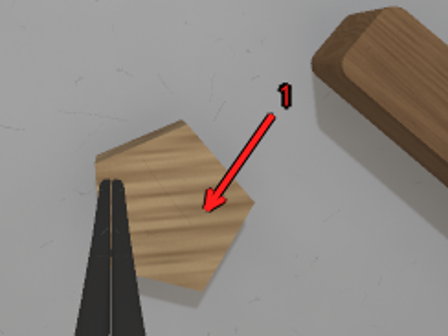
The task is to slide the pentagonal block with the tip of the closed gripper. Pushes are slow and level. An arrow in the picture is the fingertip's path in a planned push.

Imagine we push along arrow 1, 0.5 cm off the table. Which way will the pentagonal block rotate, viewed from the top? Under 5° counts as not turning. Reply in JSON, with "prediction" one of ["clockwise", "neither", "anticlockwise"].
{"prediction": "clockwise"}
